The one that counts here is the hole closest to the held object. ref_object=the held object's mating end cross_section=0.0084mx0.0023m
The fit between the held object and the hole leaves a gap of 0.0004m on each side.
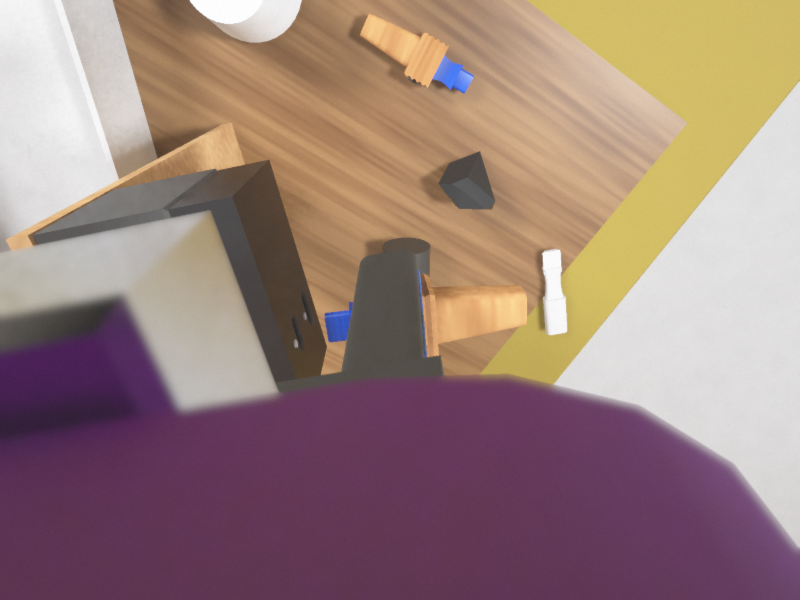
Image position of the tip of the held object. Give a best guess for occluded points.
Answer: (326, 328)
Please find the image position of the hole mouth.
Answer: (298, 333)
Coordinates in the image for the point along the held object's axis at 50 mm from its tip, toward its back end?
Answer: (520, 305)
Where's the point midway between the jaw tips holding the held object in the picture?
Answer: (400, 314)
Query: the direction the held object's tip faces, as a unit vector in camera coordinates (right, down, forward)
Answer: [-0.99, 0.12, -0.04]
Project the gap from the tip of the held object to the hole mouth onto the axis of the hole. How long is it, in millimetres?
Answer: 7.6 mm
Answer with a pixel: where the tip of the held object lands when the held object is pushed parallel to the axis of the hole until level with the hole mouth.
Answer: (297, 333)
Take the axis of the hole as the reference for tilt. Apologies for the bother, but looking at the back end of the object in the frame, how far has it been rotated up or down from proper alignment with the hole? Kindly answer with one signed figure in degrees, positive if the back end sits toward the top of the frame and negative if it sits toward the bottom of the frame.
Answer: -3.4°
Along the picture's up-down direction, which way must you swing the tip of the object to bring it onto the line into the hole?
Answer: Downward
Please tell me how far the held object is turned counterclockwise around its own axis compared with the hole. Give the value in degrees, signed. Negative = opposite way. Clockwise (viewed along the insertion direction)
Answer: 0.0
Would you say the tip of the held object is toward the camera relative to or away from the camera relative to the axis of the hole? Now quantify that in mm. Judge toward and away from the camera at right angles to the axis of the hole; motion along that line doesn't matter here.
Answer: Toward, 0.4 mm
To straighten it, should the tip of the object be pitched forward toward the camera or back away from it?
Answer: The tip should be pitched back away from the camera.
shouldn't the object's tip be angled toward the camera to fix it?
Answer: no
